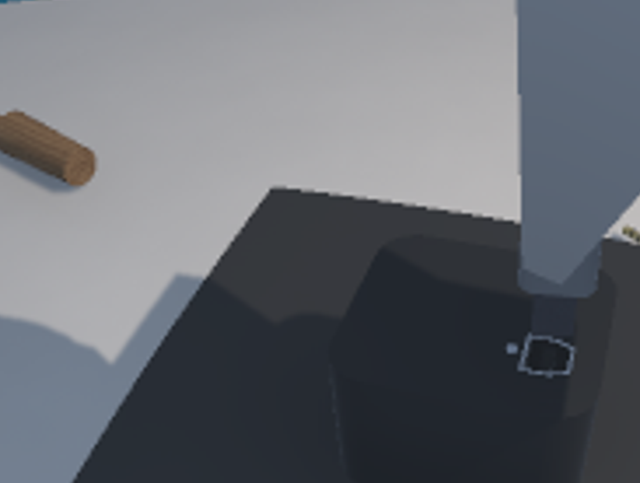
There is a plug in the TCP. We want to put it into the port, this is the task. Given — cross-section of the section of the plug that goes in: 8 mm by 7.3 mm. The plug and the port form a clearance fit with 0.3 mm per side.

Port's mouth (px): (547, 356)
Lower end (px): (552, 324)
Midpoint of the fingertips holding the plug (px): (563, 229)
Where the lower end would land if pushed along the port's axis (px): (548, 352)
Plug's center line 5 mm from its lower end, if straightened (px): (555, 302)
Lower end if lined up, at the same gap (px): (551, 327)

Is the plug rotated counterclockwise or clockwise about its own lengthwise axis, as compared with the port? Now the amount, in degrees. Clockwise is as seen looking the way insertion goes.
Hard to tell from this view: somewhere between 12 degrees clockwise and 16 degrees counterclockwise. I'd look again from closer, or from another side.
